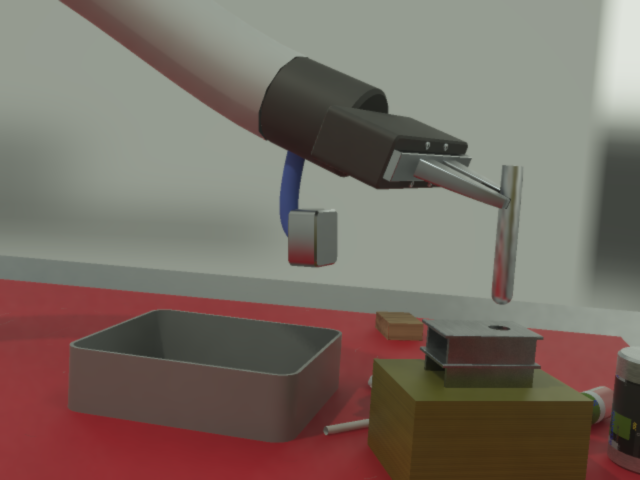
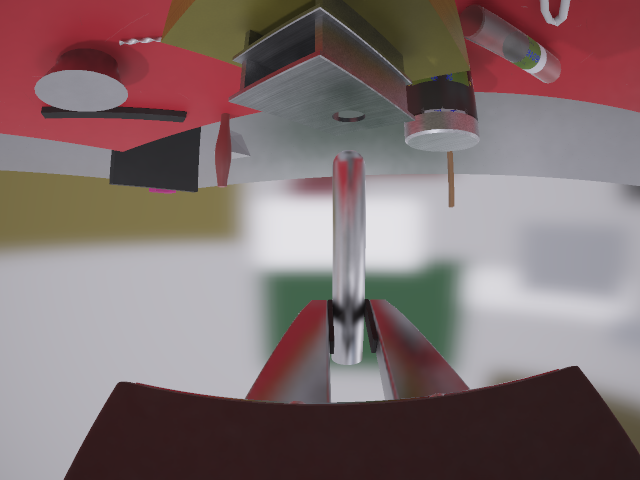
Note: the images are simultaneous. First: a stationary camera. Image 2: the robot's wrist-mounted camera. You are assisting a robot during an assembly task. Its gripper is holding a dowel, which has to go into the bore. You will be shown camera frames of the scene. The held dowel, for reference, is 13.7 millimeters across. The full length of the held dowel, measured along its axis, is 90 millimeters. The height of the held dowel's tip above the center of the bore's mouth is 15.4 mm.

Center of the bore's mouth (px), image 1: (499, 327)
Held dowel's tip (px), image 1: (501, 304)
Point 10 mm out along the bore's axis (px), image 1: (500, 312)
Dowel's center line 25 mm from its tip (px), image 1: (504, 266)
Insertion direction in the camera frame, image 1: [-0.06, 0.99, 0.11]
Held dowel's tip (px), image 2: (348, 150)
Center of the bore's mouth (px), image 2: (348, 116)
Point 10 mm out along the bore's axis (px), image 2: (349, 138)
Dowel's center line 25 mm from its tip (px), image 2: (349, 209)
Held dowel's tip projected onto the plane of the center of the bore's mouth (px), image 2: (348, 116)
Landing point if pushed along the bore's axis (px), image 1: (499, 327)

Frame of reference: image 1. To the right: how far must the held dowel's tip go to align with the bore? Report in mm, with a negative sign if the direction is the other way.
0

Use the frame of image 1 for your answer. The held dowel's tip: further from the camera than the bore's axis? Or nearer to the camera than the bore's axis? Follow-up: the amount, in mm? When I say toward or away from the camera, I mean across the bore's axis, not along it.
0 mm

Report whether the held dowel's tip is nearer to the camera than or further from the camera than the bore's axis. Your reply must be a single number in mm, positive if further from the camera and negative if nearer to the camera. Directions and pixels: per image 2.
0
